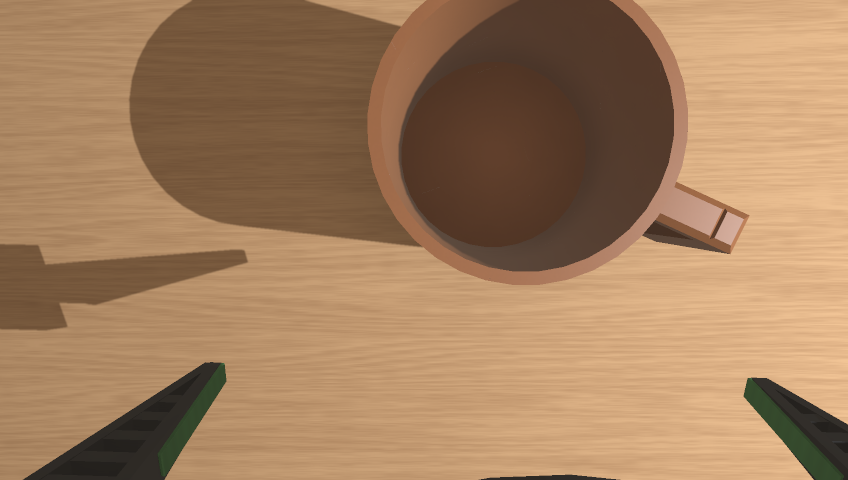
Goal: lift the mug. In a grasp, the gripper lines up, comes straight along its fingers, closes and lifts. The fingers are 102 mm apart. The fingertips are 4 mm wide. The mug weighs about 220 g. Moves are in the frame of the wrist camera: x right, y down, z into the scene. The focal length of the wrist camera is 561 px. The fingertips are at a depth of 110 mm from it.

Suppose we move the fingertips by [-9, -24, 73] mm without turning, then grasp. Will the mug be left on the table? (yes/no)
yes

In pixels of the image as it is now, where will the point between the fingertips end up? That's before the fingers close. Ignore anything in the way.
[432, 249]

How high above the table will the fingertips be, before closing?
50 mm

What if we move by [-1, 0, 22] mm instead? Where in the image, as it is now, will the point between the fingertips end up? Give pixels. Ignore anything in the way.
[468, 356]
